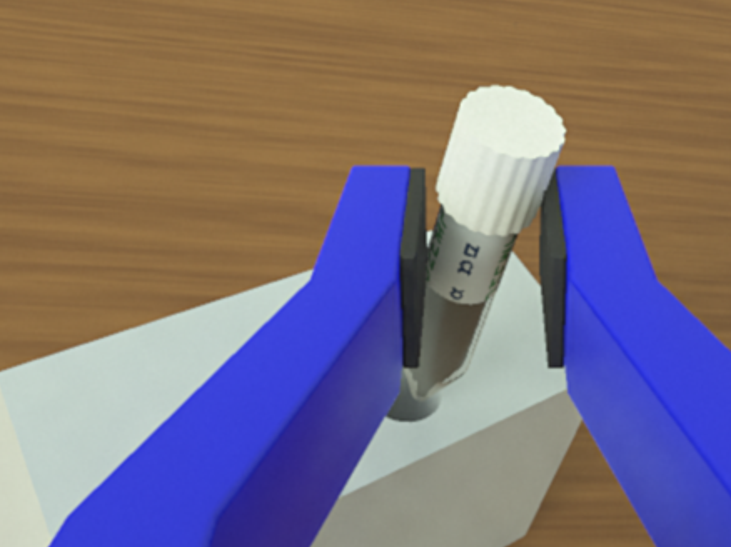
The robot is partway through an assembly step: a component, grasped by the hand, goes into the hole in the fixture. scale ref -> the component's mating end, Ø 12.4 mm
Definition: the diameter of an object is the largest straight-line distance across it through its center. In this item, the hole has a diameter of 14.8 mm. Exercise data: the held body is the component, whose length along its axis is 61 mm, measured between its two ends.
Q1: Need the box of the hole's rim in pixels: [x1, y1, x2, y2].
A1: [361, 348, 443, 422]

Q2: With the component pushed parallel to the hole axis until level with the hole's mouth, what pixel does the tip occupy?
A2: (416, 404)

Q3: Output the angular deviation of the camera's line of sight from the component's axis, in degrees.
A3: 38°

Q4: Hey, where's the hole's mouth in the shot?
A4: (402, 384)

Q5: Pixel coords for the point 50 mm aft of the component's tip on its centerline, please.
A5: (493, 178)

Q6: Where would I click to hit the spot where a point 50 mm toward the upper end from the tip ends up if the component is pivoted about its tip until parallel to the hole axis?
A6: (497, 180)

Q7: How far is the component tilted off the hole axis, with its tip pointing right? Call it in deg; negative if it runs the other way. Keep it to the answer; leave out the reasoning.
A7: 1

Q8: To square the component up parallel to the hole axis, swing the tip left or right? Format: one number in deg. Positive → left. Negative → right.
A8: 1

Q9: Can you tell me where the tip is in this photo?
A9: (420, 393)

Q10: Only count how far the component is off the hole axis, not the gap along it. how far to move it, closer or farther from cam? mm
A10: farther, 3 mm

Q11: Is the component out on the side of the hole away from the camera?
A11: No

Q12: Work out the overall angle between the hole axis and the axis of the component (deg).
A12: 1°
